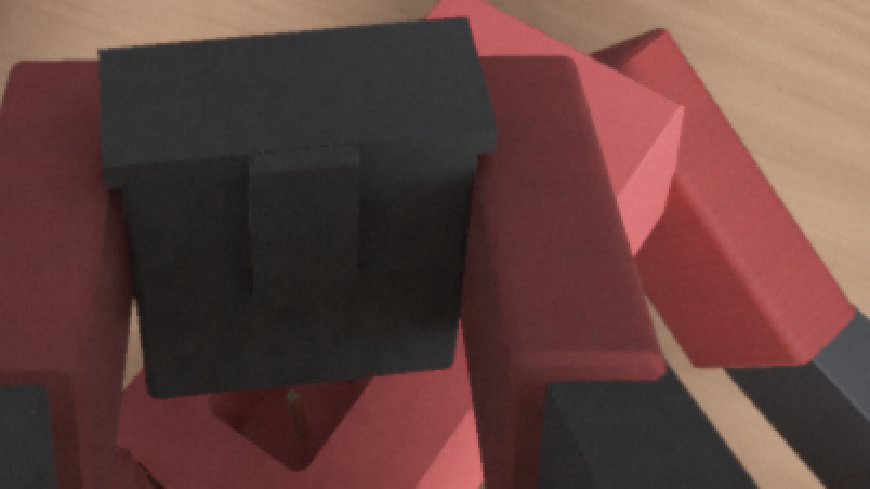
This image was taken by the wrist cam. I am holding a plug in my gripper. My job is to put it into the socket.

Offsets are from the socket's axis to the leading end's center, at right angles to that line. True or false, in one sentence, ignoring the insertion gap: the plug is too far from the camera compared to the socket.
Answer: False, it is not too far from the camera.
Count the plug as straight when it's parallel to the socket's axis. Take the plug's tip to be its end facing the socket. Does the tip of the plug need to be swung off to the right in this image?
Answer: Yes.
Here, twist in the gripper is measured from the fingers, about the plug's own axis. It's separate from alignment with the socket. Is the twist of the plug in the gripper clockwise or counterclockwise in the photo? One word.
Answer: counterclockwise
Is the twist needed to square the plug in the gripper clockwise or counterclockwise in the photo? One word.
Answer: clockwise
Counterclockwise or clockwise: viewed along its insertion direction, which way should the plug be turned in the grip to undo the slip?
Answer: It should be turned clockwise in the grip.
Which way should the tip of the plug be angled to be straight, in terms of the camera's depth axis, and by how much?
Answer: Away from the camera, 8°
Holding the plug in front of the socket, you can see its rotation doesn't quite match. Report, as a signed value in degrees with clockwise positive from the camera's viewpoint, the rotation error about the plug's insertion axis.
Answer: +46 degrees
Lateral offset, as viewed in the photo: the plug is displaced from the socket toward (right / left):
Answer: Left
